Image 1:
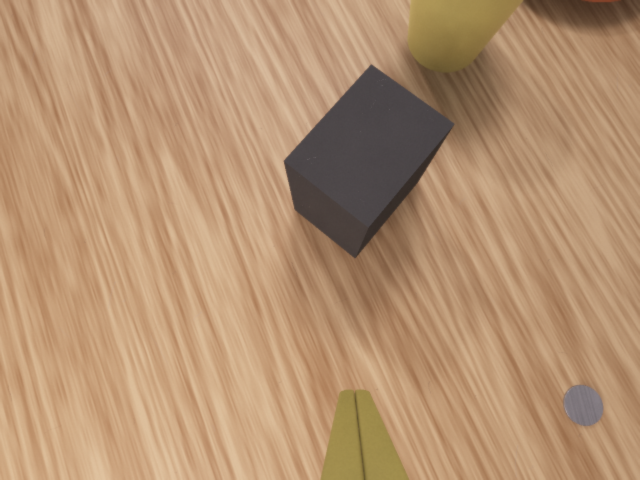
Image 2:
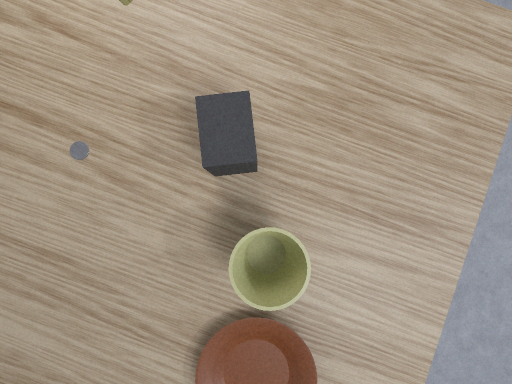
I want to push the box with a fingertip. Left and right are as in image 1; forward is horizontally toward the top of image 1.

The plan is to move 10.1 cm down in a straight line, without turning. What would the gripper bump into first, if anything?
Nothing
